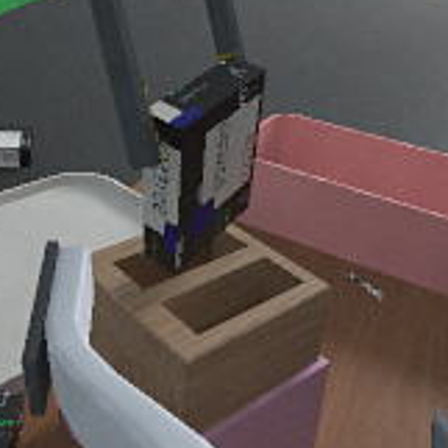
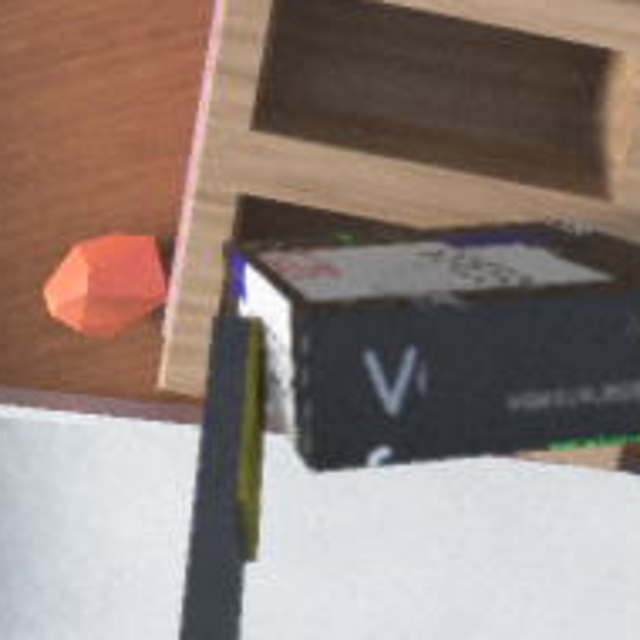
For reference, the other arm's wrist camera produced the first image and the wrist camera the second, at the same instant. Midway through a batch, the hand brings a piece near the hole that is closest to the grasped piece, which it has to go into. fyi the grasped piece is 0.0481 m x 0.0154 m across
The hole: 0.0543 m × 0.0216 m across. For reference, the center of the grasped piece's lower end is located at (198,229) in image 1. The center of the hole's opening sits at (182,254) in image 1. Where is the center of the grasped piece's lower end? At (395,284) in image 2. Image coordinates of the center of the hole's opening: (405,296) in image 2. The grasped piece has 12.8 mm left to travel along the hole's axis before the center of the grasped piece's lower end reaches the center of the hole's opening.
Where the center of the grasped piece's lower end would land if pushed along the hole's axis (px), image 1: (196,257)
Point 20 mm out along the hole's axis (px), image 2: (409,337)
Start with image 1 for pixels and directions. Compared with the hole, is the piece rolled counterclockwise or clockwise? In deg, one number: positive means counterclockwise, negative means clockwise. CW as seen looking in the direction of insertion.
12.8
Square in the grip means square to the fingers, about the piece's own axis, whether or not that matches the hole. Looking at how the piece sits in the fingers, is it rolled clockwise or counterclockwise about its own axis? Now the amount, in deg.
0.8 degrees counterclockwise
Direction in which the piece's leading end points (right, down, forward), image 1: [-0.06, 0.82, 0.58]
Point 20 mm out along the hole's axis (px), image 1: (186,210)
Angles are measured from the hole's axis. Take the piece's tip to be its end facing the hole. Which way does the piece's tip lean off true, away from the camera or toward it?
Away
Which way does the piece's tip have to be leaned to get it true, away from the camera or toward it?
Toward
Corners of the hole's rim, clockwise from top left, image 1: (111,262), (215,223), (249,245), (144,290)
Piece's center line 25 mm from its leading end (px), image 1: (202,181)
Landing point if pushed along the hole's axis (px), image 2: (393,260)
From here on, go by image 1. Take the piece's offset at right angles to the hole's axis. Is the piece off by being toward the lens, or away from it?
Toward the lens, 1.9 mm.
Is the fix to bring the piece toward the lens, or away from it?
Away from the lens, 1.9 mm.
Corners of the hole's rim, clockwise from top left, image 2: (238,192), (597,262), (563,395), (214,330)
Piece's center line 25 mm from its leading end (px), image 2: (441,311)
